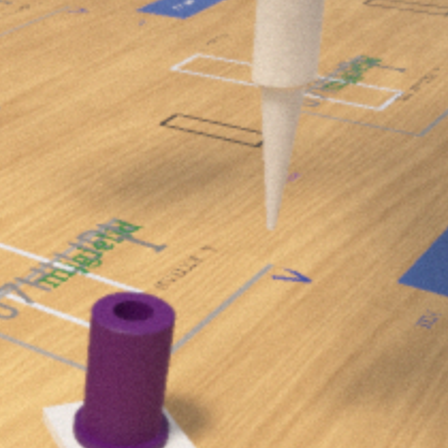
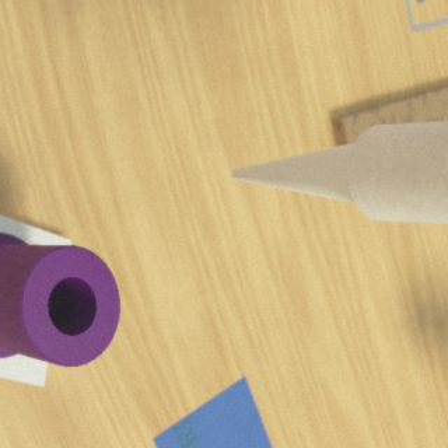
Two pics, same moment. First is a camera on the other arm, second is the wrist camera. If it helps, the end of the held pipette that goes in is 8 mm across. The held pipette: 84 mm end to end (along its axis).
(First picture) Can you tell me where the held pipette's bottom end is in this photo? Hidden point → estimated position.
(271, 228)
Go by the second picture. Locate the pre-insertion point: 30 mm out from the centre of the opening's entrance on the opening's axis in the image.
(184, 320)
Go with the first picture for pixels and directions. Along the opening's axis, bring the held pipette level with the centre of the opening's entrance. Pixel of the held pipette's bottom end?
(254, 319)
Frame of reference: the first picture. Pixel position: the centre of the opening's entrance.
(133, 311)
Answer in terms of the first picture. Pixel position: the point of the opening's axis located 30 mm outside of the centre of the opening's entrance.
(147, 180)
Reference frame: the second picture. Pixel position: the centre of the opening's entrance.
(72, 306)
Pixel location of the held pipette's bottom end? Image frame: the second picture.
(236, 173)
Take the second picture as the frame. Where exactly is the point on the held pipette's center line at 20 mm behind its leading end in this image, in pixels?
(326, 173)
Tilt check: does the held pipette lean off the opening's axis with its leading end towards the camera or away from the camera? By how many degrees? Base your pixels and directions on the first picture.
0°
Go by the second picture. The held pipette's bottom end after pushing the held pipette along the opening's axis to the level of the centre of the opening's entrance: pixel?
(156, 181)
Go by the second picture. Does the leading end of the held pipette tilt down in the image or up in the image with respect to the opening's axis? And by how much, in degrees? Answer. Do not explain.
3° up
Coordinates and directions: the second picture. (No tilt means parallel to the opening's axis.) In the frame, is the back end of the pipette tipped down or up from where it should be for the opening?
down
